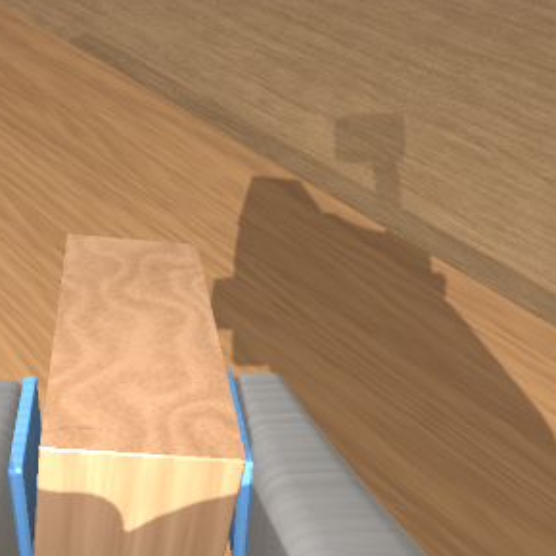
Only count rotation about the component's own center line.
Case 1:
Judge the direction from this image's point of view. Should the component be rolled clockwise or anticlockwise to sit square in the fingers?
Anticlockwise
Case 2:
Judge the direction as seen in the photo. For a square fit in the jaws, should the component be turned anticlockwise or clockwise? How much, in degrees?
Anticlockwise, 7°
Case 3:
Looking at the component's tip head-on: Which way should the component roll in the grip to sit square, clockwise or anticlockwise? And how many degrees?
Clockwise, 7°
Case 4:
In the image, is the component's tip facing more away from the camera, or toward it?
Away
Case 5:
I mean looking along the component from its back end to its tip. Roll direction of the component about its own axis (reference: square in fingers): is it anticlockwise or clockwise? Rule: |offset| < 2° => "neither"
Clockwise
